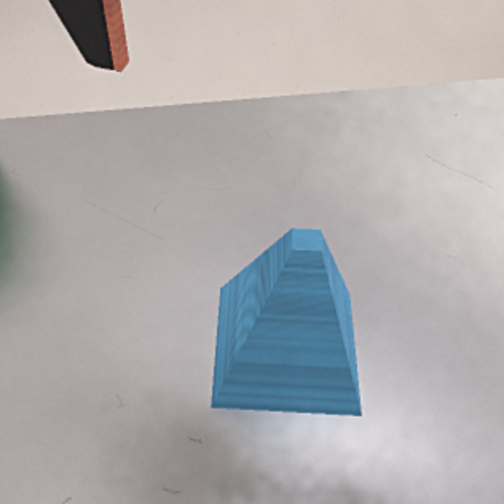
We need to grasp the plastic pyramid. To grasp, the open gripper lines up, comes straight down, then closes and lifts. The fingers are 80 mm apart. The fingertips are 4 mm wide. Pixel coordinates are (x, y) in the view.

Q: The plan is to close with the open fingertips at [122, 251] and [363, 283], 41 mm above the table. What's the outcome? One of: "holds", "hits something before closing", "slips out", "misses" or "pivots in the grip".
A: holds
